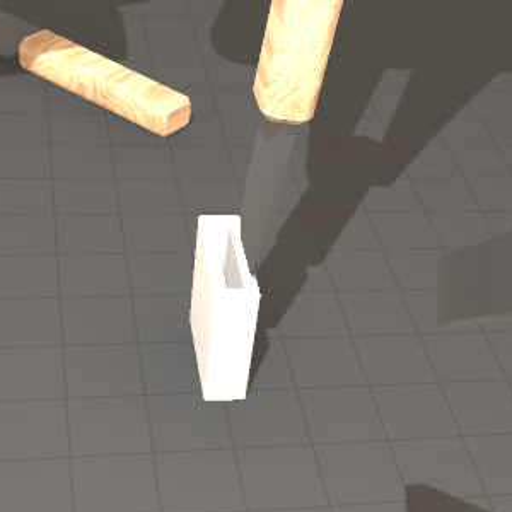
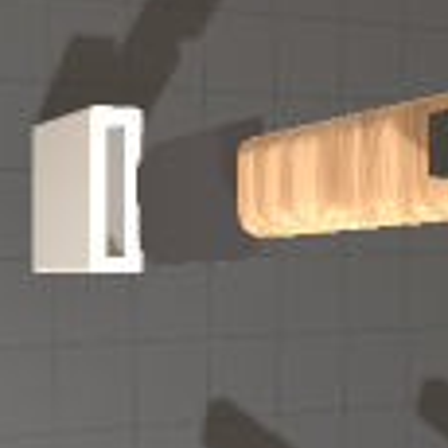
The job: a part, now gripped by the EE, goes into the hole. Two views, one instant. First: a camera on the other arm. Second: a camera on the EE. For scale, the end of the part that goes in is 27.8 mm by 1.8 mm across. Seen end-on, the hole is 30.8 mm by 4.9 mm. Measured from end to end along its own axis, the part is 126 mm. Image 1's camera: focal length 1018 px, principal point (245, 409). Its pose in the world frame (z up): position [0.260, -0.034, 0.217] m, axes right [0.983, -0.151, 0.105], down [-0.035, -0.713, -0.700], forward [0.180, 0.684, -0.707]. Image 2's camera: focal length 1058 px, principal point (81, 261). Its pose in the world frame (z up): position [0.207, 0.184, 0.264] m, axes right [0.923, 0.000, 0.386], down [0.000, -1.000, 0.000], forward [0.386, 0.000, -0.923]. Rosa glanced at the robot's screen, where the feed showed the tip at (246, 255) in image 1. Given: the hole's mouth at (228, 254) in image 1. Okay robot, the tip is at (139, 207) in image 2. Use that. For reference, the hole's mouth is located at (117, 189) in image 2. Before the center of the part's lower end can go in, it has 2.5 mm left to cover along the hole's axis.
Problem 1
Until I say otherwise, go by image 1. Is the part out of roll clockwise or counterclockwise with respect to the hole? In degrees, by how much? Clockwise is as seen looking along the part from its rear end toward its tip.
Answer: 0 deg
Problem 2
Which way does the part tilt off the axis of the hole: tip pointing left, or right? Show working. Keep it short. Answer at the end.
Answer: Tip at (246, 255)
50 mm back along its center line: (285, 91)
If it were straight, that would be at (267, 94)
The difference has a component of 17.5 px right
At about 3.98 px/mm, that's 17.5 / 3.98 = 4.4 mm
Its rear end leans asin(4.4 / 50) = 5° that way, so its tip points left
Final answer: left
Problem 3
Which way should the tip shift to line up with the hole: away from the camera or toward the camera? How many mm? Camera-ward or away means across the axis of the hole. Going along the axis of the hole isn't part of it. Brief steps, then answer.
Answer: Image 1: tip at (246, 255), hole at (228, 254)
Image 2: tip at (139, 207), hole at (117, 189)
Let g be the gap along the axis, d the offset away from image 1's camera, and s the offset to the right in image 1
s ≈ 5.2 mm
In image 1 it looks 0.2 mm out along the axis: 0.8 g + 0.59 d - 0.01 s = 0.2
In image 2 it looks 4.8 mm across the axis (down is positive): -0.93 d + 0.37 s = 4.8
Solving: g = 2.6 mm, d = -3.1 mm
Final answer: away, 3.1 mm
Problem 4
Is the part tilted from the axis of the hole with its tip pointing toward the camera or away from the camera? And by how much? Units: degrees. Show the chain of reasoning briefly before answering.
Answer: Tip at (246, 255)
50 mm back along its center line: (285, 91)
If it were straight, that would be at (267, 94)
The difference has a component of 5.8 px away from the camera
At about 1.93 px/mm, that's 5.8 / 1.93 = 3.0 mm
Its rear end leans asin(3.0 / 50) = 3° that way, so its tip points toward the camera
Final answer: toward, 3 deg
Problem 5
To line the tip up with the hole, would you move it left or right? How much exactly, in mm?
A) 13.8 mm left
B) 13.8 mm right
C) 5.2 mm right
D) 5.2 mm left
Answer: D
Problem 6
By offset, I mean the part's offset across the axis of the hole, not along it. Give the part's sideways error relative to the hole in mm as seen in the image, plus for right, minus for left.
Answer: +5.2 mm
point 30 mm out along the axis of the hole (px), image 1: (238, 163)
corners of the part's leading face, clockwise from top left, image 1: (239, 236), (242, 236), (253, 275), (250, 275)
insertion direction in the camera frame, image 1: [-0.10, 0.70, 0.71]
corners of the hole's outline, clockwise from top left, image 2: (107, 123), (126, 124), (126, 256), (107, 256)
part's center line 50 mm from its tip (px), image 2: (276, 185)
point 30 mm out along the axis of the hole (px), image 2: (177, 181)
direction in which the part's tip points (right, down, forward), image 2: [-0.48, 0.04, 0.88]
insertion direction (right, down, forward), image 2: [-0.39, 0.00, 0.92]
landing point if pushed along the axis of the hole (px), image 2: (134, 208)
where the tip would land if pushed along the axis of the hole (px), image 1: (245, 262)
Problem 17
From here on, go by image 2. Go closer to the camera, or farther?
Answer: Closer.
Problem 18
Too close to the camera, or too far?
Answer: Too far.
